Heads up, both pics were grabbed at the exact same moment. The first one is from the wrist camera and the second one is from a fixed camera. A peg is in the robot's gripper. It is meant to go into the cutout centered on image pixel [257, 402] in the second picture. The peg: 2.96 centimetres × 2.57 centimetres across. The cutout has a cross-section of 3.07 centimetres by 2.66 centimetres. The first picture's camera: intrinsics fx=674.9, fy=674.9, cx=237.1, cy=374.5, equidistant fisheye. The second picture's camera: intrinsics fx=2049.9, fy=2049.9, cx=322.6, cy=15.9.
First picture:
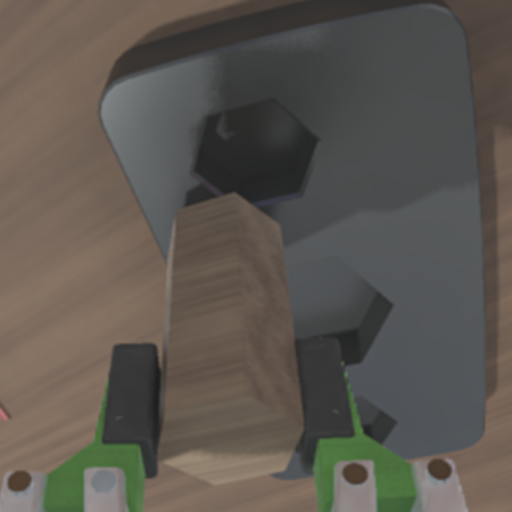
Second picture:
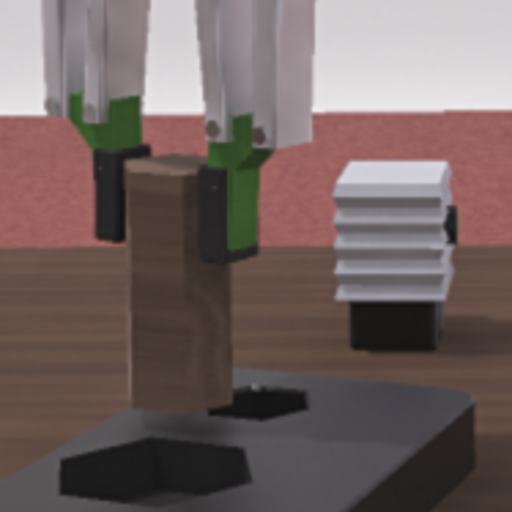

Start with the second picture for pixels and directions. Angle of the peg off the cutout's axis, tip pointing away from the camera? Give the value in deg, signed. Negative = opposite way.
1
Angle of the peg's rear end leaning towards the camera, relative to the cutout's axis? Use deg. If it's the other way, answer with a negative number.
1
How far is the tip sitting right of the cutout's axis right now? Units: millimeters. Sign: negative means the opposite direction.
-20.1
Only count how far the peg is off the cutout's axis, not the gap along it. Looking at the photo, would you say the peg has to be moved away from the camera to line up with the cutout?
Yes
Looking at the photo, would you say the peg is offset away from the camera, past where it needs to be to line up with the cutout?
No
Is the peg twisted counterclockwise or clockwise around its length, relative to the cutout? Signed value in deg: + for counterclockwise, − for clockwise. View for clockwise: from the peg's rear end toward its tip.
3
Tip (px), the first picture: [223, 241]
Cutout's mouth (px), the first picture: [255, 157]
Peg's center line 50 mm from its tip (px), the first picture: [227, 396]
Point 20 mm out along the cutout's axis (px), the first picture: [257, 205]
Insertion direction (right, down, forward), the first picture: [-0.01, -0.76, 0.65]
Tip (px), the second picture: [180, 397]
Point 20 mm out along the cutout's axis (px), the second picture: [254, 328]
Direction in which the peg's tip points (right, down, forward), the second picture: [0.00, 0.99, 0.12]
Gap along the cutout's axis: 5.3 mm
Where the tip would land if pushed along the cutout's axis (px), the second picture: [180, 417]
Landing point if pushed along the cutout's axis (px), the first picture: [223, 228]
